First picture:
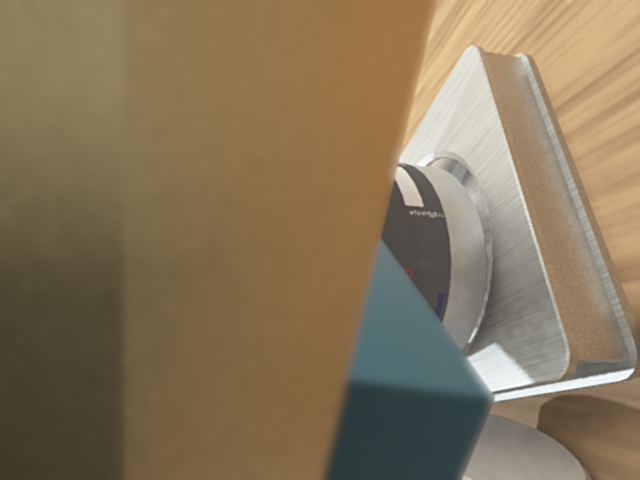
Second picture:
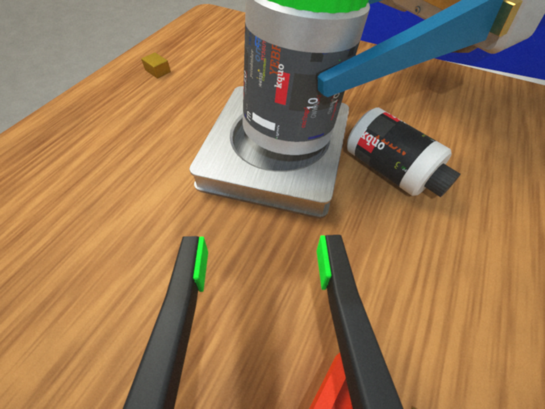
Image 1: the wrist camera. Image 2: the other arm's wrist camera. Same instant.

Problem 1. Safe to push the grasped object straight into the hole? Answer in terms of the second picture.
Not yet. Tilt the grasped object's back end 5° left and 5° closer to the camera, pivoting on its leading end. Move the grasped object 5.0 mm left and 2.6 mm closer to the camera. Then push it straight in.
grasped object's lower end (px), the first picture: (421, 266)
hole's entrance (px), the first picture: (426, 259)
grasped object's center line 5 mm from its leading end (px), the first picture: (408, 266)
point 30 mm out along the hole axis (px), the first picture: (341, 254)
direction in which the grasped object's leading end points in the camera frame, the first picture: [0.95, 0.05, 0.32]
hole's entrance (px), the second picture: (280, 133)
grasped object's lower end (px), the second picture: (287, 127)
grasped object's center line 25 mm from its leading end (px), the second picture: (292, 96)
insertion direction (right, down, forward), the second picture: [-0.01, 0.58, 0.81]
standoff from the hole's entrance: 4.0 mm
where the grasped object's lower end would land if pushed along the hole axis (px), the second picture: (286, 131)
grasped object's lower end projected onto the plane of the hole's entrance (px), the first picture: (432, 267)
